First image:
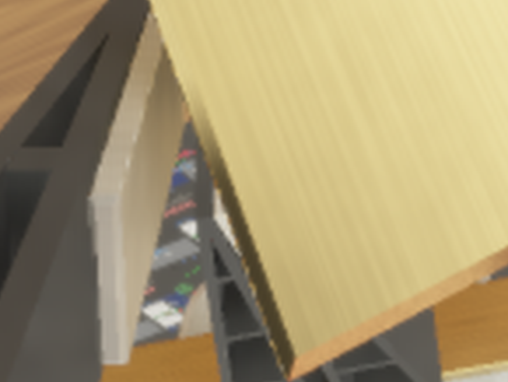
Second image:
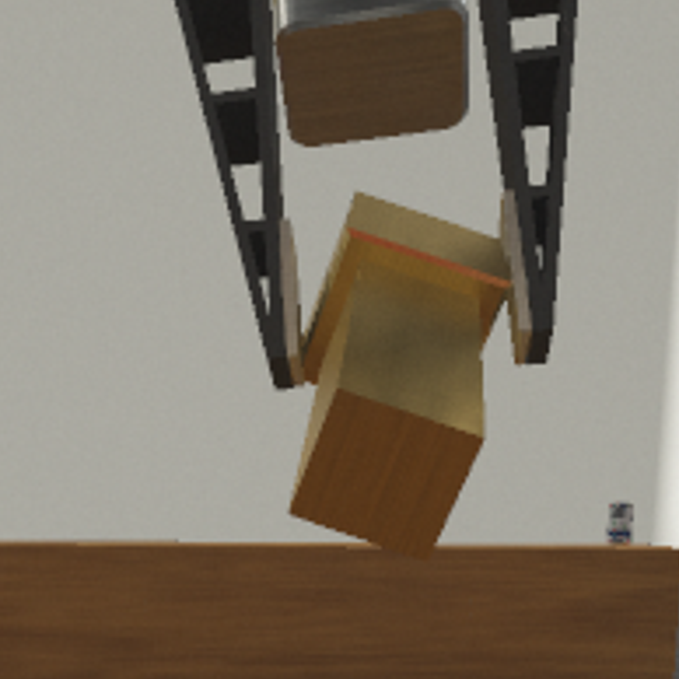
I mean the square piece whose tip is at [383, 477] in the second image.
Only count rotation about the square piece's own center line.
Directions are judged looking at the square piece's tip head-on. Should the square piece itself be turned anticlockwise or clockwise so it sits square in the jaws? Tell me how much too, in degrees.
25° anticlockwise
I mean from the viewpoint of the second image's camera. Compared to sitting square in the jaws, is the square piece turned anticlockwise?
no
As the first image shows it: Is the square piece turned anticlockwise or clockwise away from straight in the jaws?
anticlockwise
